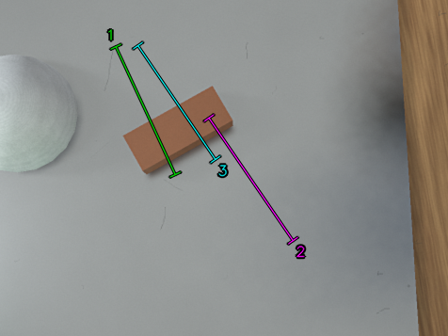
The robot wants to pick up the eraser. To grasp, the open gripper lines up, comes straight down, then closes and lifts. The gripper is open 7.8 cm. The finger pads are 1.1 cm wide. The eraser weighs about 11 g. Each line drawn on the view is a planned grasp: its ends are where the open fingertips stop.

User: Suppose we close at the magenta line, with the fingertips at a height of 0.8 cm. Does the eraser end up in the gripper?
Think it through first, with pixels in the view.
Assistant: Open fingertips: [208, 118] and [292, 240]
Way in: a finger hits the eraser at [217, 108].
Answer: No.
